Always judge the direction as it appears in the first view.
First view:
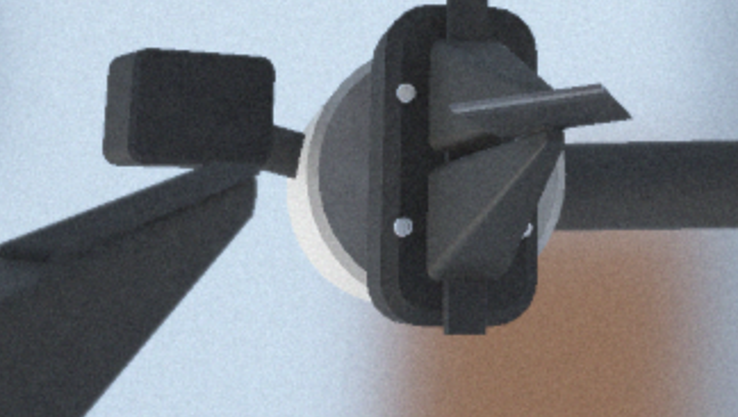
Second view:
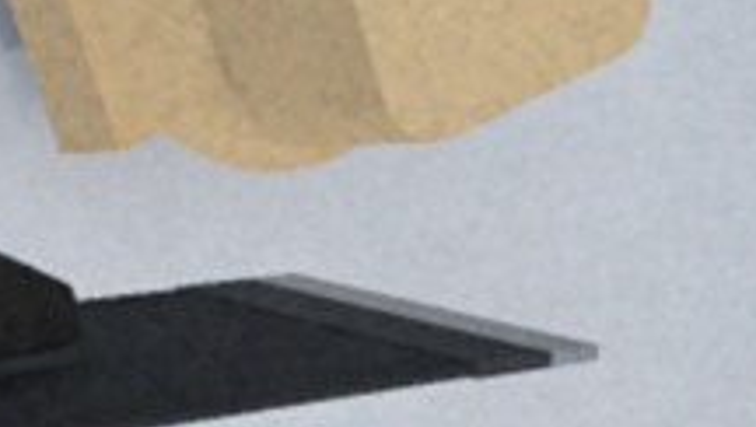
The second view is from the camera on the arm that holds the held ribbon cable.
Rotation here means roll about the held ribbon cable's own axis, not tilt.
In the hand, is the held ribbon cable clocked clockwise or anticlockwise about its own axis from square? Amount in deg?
anticlockwise, 7 degrees
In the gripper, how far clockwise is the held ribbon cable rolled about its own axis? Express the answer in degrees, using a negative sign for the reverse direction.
-7
